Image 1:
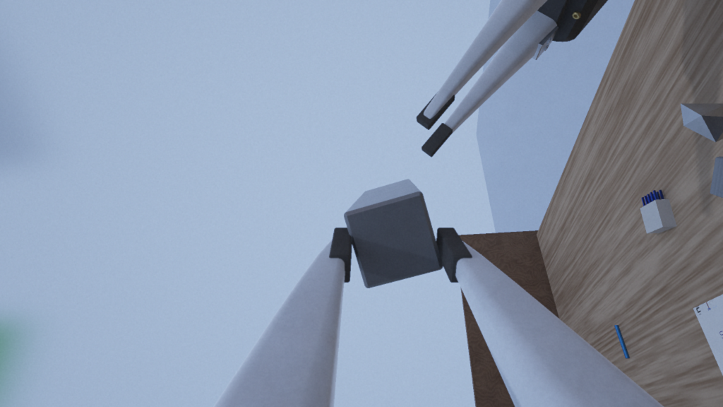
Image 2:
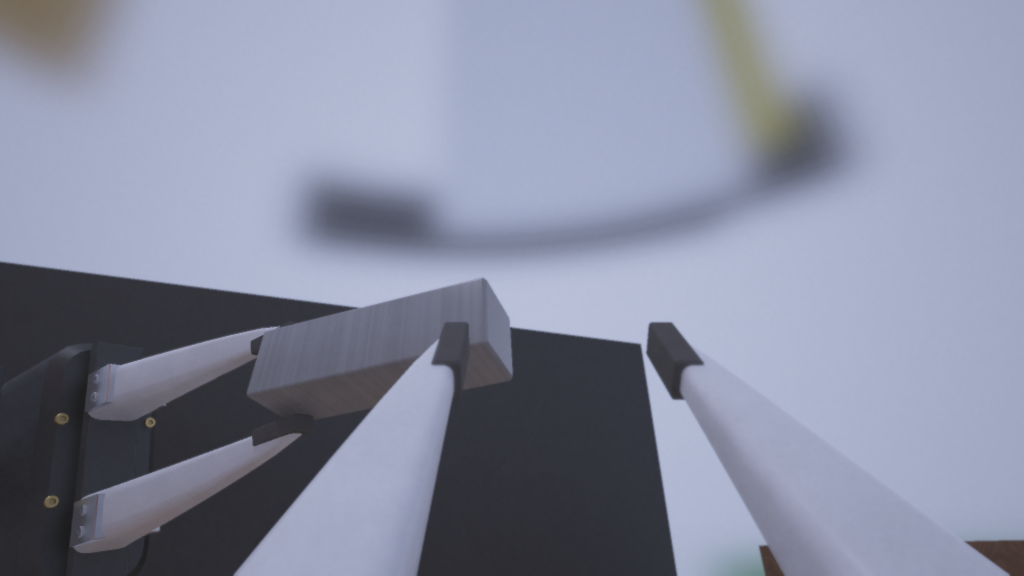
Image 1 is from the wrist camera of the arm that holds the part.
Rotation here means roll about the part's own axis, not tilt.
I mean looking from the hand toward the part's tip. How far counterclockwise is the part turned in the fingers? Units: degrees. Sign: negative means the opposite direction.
16

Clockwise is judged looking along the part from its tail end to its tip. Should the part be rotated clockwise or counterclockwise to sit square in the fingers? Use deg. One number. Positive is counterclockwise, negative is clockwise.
-16

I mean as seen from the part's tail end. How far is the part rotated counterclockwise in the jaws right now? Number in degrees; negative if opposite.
16

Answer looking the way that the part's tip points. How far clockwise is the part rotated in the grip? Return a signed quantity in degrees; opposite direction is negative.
-16
